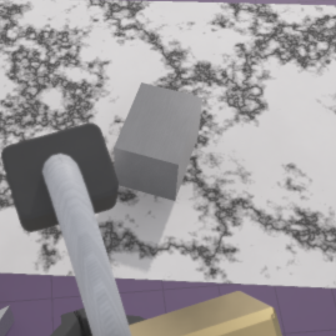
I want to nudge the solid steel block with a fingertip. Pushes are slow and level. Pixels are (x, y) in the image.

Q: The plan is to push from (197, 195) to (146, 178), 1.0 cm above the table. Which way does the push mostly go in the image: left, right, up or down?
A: left

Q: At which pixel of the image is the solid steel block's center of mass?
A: (158, 141)

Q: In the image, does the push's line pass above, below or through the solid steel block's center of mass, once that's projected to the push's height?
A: Below it

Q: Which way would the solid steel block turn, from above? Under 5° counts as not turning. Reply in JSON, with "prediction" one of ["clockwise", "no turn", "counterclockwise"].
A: {"prediction": "clockwise"}
